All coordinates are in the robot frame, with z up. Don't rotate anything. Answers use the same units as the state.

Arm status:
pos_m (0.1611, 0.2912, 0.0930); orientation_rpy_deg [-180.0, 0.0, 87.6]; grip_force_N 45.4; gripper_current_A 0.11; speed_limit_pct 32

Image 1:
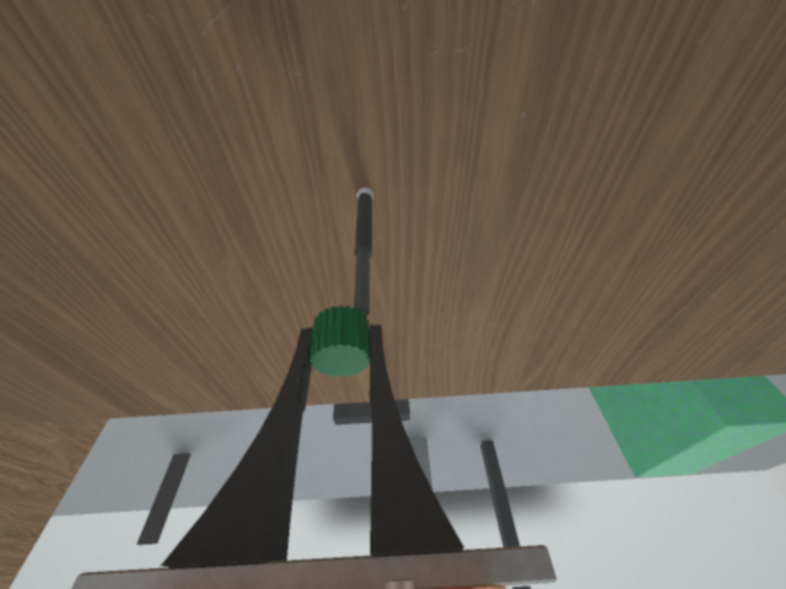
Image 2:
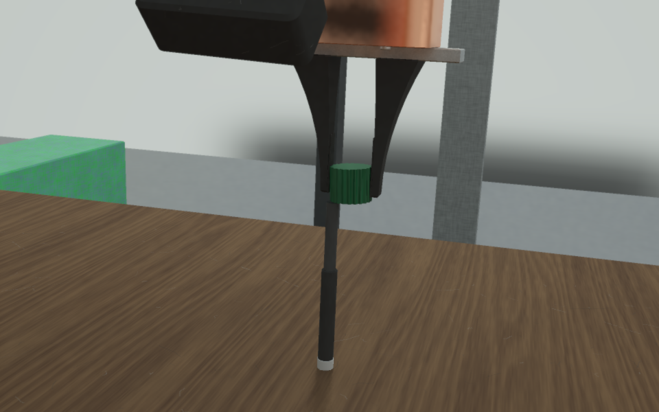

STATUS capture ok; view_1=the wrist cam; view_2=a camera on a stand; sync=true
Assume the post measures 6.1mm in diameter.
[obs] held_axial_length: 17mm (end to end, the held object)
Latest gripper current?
0.11 A
